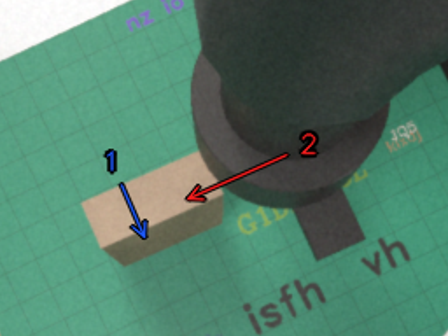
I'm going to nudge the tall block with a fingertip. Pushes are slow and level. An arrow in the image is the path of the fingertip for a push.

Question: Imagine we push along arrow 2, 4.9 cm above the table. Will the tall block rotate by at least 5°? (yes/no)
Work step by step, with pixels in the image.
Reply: The push goes from (286, 154) to (188, 198).
In the image, it goes mostly left.
The center of mass is at (159, 214).
The push's line passes through the center of mass.
Pushing left, through the center of mass, slides it with almost no turn.
Answer: no
